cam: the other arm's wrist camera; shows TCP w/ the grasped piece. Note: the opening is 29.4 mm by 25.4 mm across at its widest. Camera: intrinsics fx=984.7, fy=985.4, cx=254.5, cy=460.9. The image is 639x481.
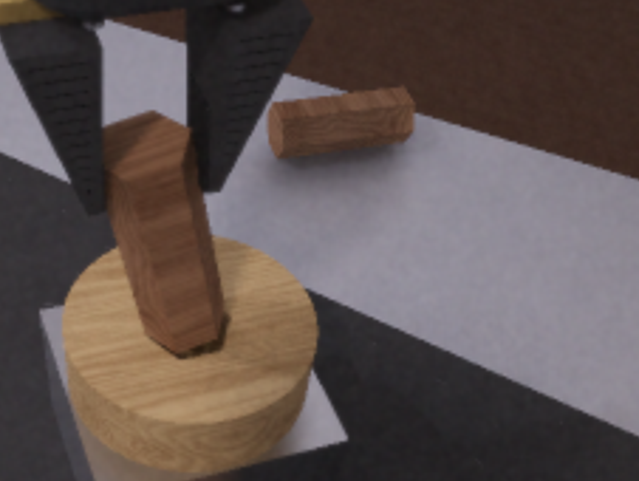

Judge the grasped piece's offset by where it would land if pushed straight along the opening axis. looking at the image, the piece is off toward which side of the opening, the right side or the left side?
the left side

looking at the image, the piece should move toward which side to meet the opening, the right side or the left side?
the right side

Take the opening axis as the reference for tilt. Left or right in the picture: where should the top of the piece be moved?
Right

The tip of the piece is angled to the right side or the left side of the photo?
It is angled to the right side.

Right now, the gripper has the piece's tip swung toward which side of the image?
Right

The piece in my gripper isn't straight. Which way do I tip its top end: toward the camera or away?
Away from the camera.

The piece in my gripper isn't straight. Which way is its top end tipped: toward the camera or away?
Toward the camera.

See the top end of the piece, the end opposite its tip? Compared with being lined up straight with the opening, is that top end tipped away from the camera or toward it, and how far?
Toward the camera, 3 degrees.
